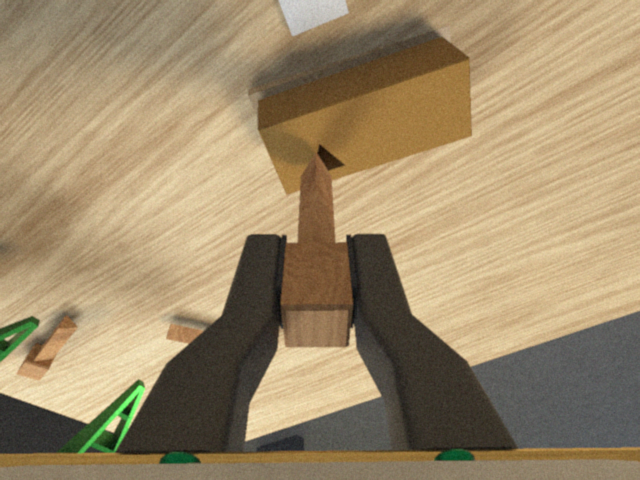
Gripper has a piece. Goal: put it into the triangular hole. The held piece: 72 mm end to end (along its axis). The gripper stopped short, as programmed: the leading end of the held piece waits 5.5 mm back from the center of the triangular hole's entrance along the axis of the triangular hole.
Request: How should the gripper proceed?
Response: Tilt the piece's back end 6° to the right and 2° further from the camera, pivoting on its tip. Turn it 17° anticlockwise, as seen from its back end. Move the piece 3.8 mm to the right and 1.8 mm further from the camera. Then push it straight in.
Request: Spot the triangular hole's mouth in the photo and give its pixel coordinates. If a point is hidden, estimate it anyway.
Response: (325,162)
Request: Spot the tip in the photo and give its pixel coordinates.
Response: (316,167)
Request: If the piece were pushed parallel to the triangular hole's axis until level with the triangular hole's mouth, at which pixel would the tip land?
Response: (314,160)
